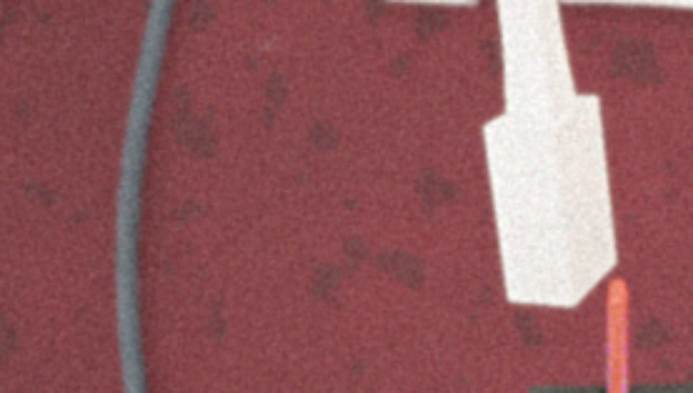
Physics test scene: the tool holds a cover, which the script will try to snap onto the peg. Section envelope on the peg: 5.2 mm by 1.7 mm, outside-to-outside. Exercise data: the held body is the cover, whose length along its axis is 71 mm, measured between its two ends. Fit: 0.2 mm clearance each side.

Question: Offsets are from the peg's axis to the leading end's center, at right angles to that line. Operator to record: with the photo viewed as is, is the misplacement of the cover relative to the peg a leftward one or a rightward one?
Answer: Leftward

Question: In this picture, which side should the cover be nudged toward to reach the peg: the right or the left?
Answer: It should be nudged toward the right.

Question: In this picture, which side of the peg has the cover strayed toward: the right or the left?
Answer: It has strayed toward the left.

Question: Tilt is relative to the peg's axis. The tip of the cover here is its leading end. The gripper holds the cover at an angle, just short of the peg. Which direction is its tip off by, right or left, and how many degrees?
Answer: Right, 5 degrees

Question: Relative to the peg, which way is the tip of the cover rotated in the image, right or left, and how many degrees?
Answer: Right, 5 degrees

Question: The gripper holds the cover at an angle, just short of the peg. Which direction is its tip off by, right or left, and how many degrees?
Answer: Right, 5 degrees

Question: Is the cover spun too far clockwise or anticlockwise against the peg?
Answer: clockwise

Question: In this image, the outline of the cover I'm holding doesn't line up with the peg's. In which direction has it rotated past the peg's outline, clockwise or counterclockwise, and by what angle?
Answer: Clockwise, 20°.
